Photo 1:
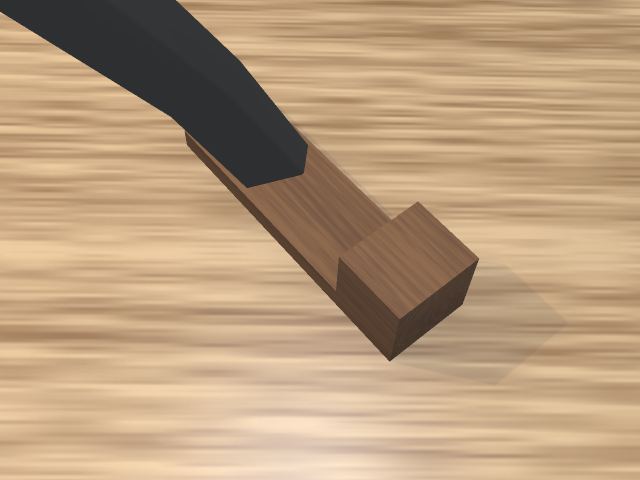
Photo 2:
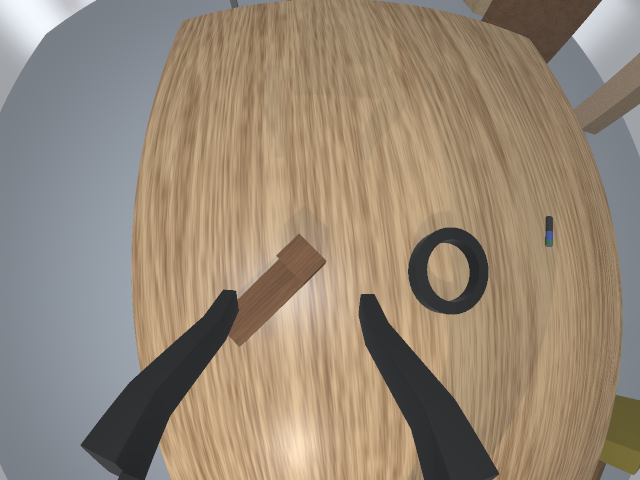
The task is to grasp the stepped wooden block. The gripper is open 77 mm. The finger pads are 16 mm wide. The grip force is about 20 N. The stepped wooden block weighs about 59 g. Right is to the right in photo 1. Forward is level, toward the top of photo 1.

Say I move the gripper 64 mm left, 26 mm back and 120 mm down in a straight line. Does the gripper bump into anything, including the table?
No
